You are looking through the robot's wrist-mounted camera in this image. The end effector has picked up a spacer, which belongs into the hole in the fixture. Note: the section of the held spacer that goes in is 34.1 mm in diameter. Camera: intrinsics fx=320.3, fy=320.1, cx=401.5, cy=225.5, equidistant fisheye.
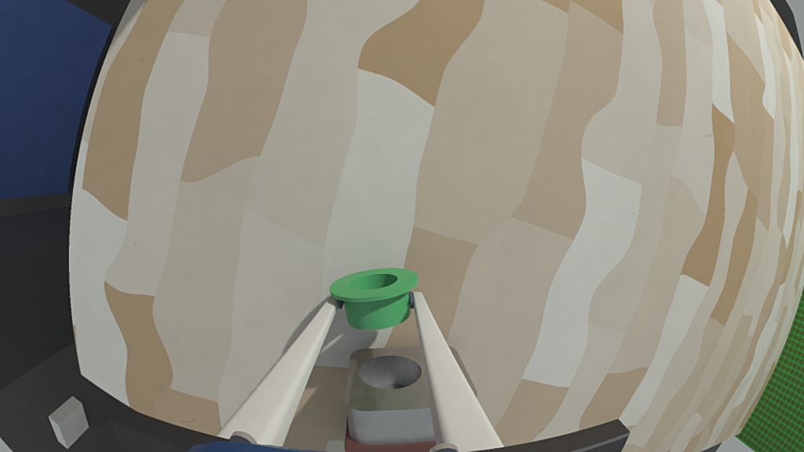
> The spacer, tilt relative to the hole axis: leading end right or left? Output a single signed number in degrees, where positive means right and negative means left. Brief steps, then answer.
Leading end at [378, 315]
10 mm back along its center line: [376, 298]
If it were straight, that would be at [378, 297]
The difference has a component of 2.2 px left
At about 1.92 px/mm, that's 2.2 / 1.92 = 1.1 mm
Its rear end leans asin(1.1 / 10) = 6° that way, so its leading end points right
So: 6
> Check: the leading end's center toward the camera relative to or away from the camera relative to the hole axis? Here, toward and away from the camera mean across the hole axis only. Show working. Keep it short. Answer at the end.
Leading end at [378, 315], hole at [390, 371]
Gap along the axis ≈ 31.1 mm
Pushed straight in, it lands at [380, 364]
Its miss has a component of 6.8 px away from the camera
Scale that way ≈ 0.95 px/mm
Offset = 6.8 / 0.95 = 7.2 mm
So: away
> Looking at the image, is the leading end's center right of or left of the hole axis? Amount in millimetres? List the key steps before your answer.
Leading end at [378, 315], hole at [390, 371]
Gap along the axis ≈ 31.1 mm
Pushed straight in, it lands at [380, 364]
Its miss has a component of 9.5 px left
Scale that way ≈ 1.8 px/mm
Offset = 9.5 / 1.8 = 5.3 mm
So: 5.3 mm left
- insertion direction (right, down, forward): [0.00, 0.99, 0.13]
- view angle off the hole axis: 56°
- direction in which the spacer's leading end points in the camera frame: [0.12, 0.98, 0.15]
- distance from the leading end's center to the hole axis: 8.9 mm
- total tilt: 7°
